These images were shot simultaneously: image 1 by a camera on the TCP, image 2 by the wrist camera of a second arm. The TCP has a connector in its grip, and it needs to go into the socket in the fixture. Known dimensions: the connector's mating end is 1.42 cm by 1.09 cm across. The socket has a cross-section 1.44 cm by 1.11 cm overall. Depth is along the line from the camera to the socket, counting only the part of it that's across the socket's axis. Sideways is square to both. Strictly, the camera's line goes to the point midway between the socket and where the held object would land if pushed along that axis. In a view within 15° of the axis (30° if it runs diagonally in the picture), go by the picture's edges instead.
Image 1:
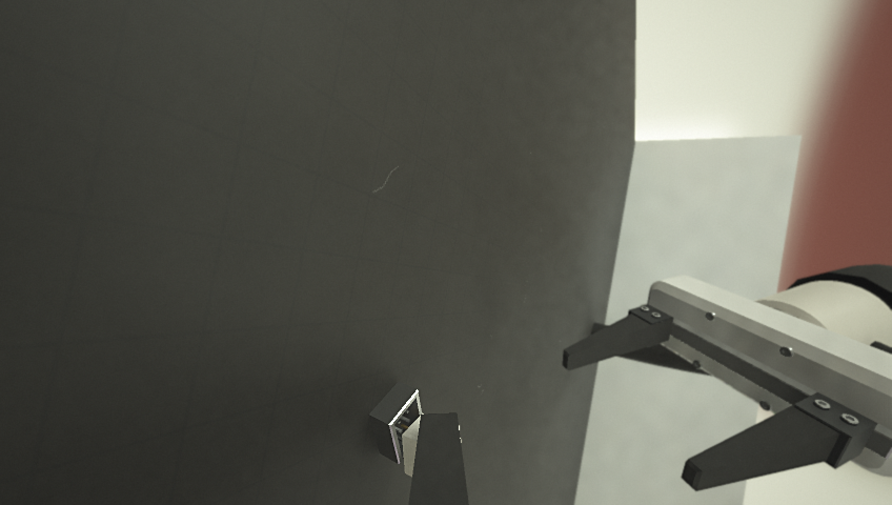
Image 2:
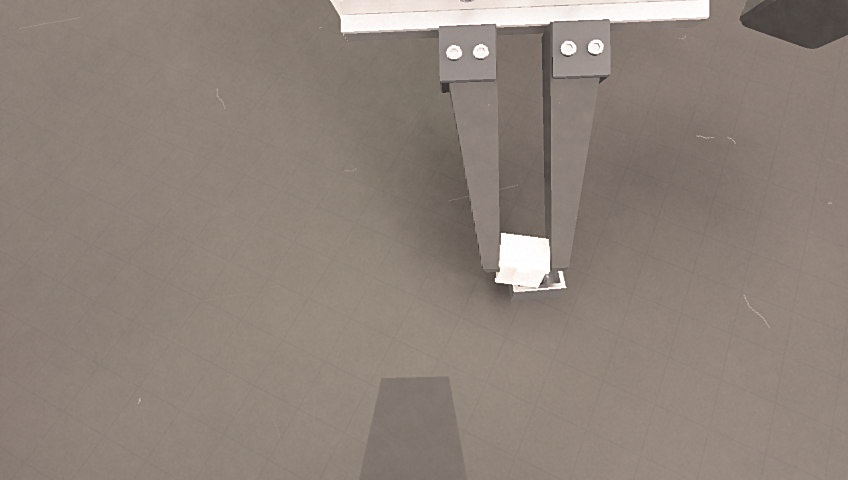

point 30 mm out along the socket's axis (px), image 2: (552, 226)

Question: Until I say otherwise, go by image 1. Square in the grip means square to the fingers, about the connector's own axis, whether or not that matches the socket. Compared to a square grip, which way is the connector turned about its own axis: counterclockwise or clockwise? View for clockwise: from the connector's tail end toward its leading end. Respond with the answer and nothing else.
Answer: clockwise
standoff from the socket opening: 0.5 mm
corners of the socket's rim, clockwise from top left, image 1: (416, 397), (422, 428), (402, 456), (394, 424)
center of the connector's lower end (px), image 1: (413, 442)

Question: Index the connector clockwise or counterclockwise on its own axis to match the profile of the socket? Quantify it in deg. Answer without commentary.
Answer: counterclockwise, 11.9°
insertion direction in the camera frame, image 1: [-0.85, -0.14, 0.51]
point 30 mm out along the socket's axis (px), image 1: (498, 471)

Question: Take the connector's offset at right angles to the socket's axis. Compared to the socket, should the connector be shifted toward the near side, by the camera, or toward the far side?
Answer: Toward the near side, 5.8 mm.

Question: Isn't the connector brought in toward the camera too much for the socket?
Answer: No

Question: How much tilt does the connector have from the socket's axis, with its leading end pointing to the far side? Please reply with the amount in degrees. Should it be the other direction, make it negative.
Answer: +2.2
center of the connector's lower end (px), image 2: (517, 270)
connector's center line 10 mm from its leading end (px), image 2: (522, 257)
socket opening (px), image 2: (536, 269)
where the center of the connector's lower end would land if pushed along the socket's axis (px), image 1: (411, 441)
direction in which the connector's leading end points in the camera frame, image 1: [-0.85, -0.09, 0.52]
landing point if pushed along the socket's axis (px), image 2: (517, 271)
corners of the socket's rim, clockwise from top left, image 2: (513, 256), (554, 253), (560, 283), (518, 286)
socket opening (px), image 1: (409, 426)
